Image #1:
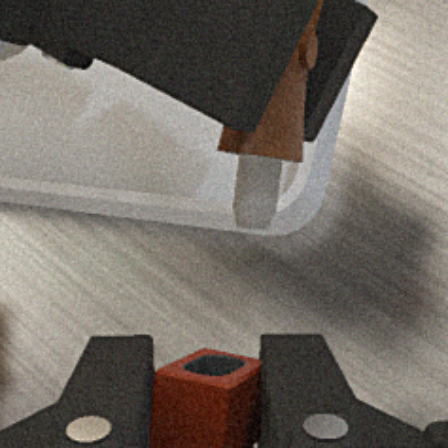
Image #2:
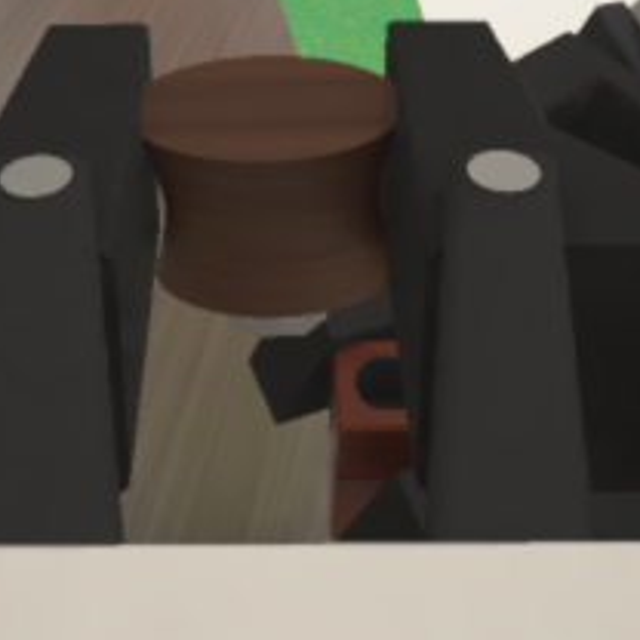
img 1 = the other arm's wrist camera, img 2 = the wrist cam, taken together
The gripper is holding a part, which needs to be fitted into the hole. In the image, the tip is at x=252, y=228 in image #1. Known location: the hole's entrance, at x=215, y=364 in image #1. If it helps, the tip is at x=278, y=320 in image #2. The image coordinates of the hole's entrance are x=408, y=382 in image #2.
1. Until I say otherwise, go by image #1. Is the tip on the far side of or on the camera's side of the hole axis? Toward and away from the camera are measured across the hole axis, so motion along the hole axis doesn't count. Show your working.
Image #1: tip at x=252, y=228, hole at x=215, y=364
Image #2: tip at x=278, y=320, hole at x=408, y=382
Let g be the gap along the axis, d the offset away from image #1's camera, and s the offset to the right in image #1
s ≈ 2.8 mm
In image #1 it looks 19.3 mm out along the axis: 0.97 g + 0.25 d = 19.3
In image #2 it looks -12.7 mm across the axis (right is positive): -0.85 d - 0.53 s = -12.7
Solving: g = 16.5 mm, d = 13.2 mm
Final answer: Far side

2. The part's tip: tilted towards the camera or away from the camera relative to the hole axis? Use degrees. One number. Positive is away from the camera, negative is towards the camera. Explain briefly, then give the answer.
If it were straight, the part would be seen about 85° from end-on
It's seen about 86° from end-on
Its tail end leans 86 - 85 = 1° away from the camera, so its tip points towards the camera
Final answer: -1

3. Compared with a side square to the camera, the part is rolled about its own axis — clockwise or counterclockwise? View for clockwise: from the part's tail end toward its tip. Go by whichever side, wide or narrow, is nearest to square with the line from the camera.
Clockwise

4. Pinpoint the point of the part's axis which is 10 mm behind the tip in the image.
x=261, y=155

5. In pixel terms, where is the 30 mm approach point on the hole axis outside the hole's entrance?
x=242, y=123

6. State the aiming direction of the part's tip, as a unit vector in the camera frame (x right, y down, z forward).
[-0.12, 0.98, 0.14]

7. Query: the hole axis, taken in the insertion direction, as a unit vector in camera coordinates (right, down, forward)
[-0.11, 0.98, 0.17]

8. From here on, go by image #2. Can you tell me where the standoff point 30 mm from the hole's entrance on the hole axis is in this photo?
x=431, y=223

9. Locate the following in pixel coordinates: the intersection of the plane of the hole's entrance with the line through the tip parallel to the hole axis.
x=278, y=400

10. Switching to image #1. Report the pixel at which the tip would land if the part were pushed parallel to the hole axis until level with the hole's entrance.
x=239, y=343

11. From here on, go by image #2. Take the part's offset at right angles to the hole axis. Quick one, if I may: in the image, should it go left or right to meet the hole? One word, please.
right

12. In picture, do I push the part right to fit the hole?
Yes
